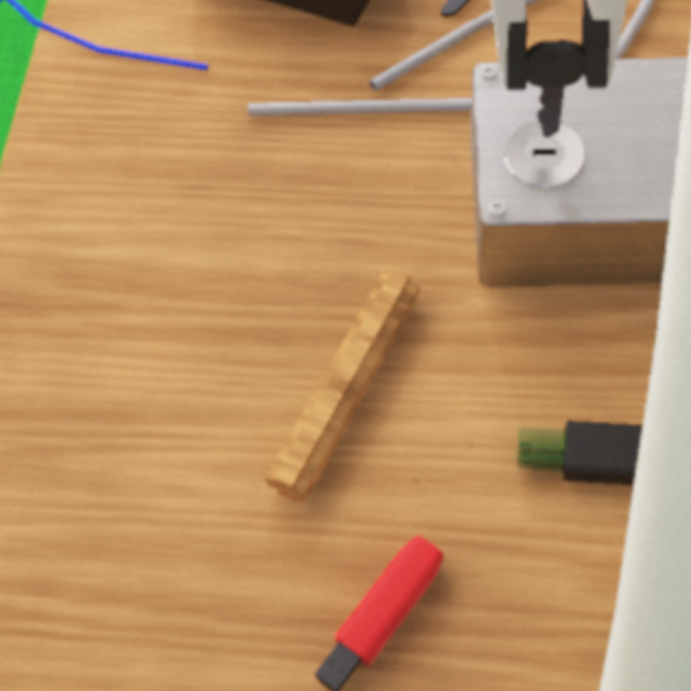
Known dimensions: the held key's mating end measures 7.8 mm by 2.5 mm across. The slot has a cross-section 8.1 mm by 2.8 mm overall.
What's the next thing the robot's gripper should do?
It's lined up and straight, so guide it straight in.

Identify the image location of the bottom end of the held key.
(546, 134)

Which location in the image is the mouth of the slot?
(544, 152)

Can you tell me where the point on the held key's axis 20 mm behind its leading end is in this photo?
(550, 95)

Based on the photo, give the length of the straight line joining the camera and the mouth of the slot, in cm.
44.4 cm

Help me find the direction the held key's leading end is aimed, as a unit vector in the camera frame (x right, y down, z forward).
[0.01, 0.52, 0.85]

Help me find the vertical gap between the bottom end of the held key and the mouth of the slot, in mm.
9.9

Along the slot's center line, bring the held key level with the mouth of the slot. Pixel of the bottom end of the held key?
(544, 152)

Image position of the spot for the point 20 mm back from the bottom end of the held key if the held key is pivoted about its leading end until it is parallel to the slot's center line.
(550, 95)
